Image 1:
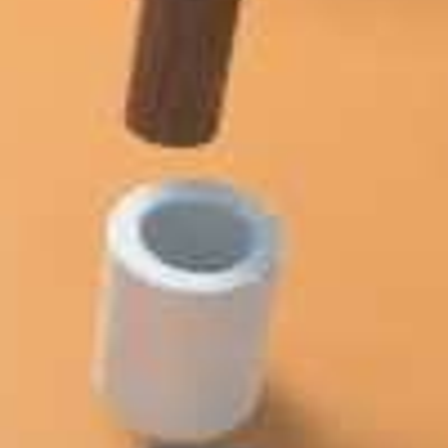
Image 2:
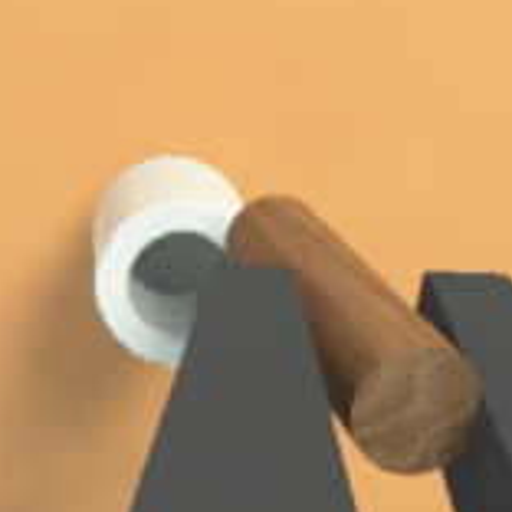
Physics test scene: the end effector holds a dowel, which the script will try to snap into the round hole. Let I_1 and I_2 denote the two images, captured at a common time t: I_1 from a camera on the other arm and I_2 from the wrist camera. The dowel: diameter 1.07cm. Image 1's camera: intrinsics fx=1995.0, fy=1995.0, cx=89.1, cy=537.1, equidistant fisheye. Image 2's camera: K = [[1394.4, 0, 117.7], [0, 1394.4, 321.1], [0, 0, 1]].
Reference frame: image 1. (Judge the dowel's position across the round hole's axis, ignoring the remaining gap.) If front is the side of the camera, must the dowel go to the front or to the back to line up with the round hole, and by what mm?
To the front, 10.7 mm.
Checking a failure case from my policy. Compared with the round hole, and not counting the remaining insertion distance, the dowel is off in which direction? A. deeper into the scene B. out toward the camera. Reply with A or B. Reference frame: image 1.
A
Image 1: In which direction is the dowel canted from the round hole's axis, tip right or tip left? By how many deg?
2 degrees left
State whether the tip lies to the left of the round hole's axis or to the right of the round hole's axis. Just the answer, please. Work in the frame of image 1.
Left
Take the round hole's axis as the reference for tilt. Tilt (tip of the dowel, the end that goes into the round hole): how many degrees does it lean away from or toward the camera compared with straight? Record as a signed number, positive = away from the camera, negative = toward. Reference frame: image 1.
-6°
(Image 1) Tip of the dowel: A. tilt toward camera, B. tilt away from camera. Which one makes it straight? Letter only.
B
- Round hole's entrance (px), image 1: (197, 232)
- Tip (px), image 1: (171, 122)
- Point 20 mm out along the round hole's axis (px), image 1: (216, 89)
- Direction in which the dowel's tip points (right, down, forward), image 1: [-0.11, 0.72, 0.69]
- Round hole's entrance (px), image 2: (181, 286)
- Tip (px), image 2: (273, 243)
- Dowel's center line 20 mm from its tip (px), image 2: (324, 302)
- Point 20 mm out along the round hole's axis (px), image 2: (195, 346)
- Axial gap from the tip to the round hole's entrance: 0.66 cm
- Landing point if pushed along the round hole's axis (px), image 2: (265, 226)
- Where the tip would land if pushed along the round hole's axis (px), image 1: (166, 168)
